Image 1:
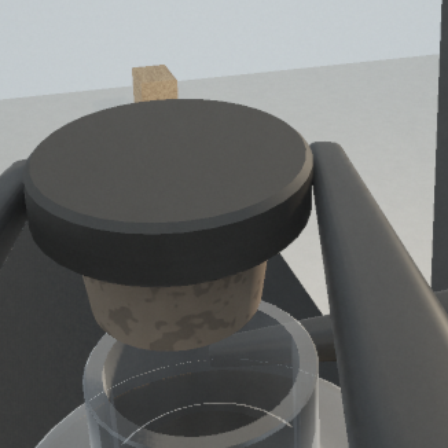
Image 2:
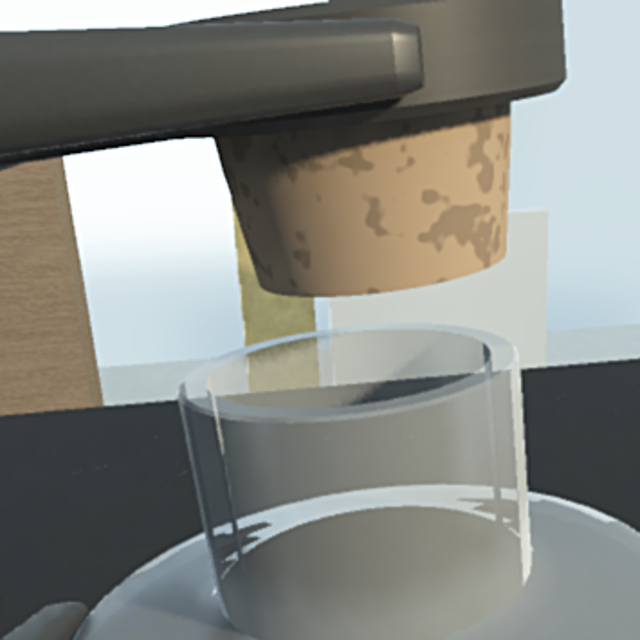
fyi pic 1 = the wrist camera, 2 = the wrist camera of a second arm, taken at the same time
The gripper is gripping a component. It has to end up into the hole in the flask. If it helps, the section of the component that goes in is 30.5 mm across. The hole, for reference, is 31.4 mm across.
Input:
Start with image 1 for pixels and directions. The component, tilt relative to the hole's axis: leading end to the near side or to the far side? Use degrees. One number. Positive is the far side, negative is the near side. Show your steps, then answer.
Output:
If it were straight, the component would be seen about 55° from end-on
It's seen about 54° from end-on
Its rear end leans 55 - 54 = 1° to the near side, so its leading end points to the far side
Answer: 1
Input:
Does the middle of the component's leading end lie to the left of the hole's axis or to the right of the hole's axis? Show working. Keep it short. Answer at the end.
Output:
Leading end at (177, 292), hole at (201, 360)
Gap along the axis ≈ 9.8 mm
Pushed straight in, it lands at (181, 343)
Its miss has a component of 18.9 px left
Scale that way ≈ 6.17 px/mm
Offset = 18.9 / 6.17 = 3.1 mm
Answer: Left
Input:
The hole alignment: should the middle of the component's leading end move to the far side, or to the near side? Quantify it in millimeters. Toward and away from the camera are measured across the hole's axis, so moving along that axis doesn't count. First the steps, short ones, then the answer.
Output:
Image 1: leading end at (177, 292), hole at (201, 360)
Image 2: leading end at (382, 265), hole at (349, 363)
Let g be the gap along the axis, d the offset away from image 1's camera, and s the offset to the right in image 1
s ≈ -3.1 mm
In image 1 it looks 10.6 mm out along the axis: 0.77 g + 0.63 d + 0.01 s = 10.6
In image 2 it looks 4.9 mm across the axis (right is positive): 1.0 d - 0.04 s = 4.9
Solving: g = 9.9 mm, d = 4.8 mm
Answer: 4.8 mm to the near side
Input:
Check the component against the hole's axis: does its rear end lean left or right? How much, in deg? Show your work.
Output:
Leading end at (177, 292)
20 mm back along its center line: (171, 183)
If it were straight, that would be at (168, 181)
The difference has a component of 3.2 px right
At about 6.6 px/mm, that's 3.2 / 6.6 = 0.5 mm
Its rear end leans asin(0.5 / 20) = 1° that way, so its leading end points left
Answer: 1° right
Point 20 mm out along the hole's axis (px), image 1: (194, 252)
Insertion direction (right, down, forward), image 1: [0.03, 0.94, 0.33]
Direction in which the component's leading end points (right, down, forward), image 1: [0.01, 0.94, 0.35]
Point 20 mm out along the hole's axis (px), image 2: (326, 175)
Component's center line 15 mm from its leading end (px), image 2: (362, 121)
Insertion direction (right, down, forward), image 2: [0.08, 0.92, 0.38]
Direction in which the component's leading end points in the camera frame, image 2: [0.11, 0.91, 0.41]
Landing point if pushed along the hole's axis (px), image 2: (392, 352)
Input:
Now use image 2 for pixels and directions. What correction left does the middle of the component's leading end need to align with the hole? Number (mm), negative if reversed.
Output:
4.9
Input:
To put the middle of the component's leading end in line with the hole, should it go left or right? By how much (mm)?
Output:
4.9 mm left
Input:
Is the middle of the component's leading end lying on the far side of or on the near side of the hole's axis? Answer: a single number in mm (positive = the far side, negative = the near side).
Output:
3.0
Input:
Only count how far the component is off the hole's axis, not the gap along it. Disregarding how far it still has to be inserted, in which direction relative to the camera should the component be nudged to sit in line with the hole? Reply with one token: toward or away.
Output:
toward
